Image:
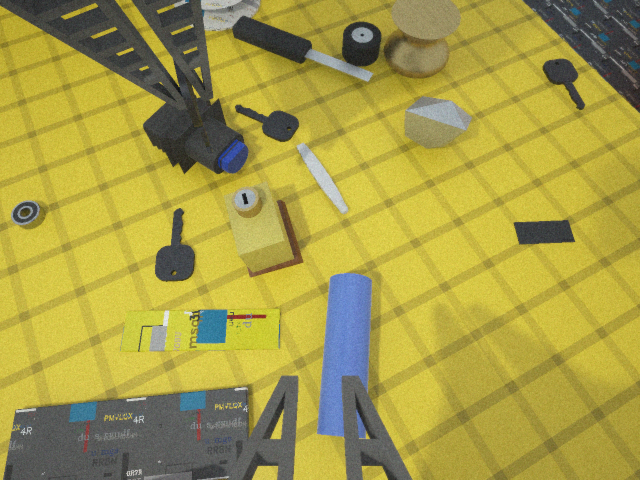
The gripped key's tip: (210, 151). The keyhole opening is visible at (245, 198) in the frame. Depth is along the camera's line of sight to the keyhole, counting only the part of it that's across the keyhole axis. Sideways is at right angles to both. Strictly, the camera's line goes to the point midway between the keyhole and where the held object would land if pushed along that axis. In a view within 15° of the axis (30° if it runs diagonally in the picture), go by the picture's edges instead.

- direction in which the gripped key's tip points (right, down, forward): [0.00, 0.43, 0.91]
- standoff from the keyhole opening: 56.3 mm
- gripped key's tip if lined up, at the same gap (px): (215, 150)
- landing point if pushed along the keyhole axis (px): (240, 199)

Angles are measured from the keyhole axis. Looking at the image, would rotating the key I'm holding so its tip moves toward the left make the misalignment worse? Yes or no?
Yes

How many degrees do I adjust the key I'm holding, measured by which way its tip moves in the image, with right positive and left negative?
7°

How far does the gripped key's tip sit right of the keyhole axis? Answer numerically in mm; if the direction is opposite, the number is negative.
-2.8

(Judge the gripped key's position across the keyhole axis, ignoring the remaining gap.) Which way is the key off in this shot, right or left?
It's off to the left.
